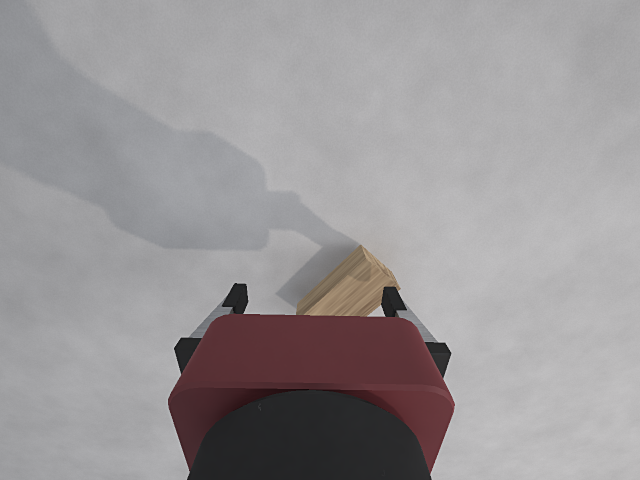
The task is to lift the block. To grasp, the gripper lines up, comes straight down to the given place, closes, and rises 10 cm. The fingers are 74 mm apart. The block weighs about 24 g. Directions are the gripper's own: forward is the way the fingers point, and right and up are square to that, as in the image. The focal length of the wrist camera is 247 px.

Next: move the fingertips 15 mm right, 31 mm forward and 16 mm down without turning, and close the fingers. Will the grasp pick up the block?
Yes

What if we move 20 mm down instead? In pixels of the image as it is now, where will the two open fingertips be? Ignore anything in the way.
(250, 321) and (377, 323)

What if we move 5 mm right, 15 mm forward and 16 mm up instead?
(260, 254) and (387, 257)

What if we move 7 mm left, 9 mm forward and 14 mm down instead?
(242, 302) and (364, 305)
